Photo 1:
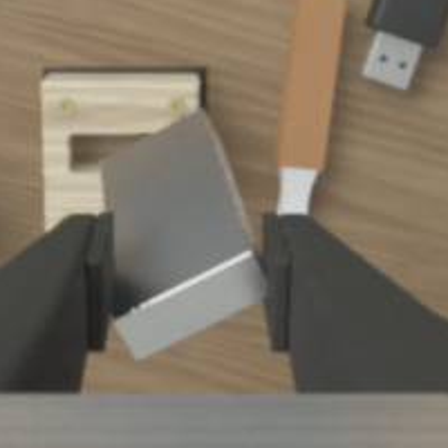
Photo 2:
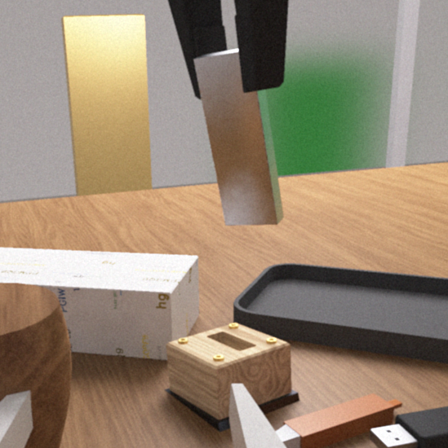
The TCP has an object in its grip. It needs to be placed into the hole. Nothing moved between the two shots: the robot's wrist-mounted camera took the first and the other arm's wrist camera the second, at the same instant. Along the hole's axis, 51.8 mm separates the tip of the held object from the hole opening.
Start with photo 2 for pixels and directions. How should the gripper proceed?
Tilt the object's rear end 7° right and 11° away from the camera, pivoting on its tip. Roll it 28° clockwise, as seen from its rear end. Move the object 1.22 cm left and 0.25 cm away from the camera. Then slide it straight in.

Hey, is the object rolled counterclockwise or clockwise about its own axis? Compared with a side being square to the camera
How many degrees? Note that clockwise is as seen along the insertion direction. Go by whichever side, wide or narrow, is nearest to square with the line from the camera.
clockwise, 25°

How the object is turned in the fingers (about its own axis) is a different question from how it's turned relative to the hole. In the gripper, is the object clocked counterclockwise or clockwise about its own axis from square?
counterclockwise
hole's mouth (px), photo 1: (119,153)
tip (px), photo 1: (159,150)
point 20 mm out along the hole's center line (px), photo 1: (116,166)
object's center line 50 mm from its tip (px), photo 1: (183,261)
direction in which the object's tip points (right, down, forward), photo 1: [-0.10, -0.43, 0.90]
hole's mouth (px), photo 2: (230,340)
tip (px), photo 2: (254,221)
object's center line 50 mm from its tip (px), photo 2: (233,96)
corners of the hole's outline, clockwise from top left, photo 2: (205,336), (222,331), (257,345), (239,351)
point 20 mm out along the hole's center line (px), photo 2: (228,296)
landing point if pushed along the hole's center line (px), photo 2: (259,341)
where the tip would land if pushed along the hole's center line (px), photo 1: (159,118)

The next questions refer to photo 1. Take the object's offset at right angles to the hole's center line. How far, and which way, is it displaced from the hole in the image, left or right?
9.4 mm right

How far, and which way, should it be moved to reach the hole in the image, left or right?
9.4 mm left
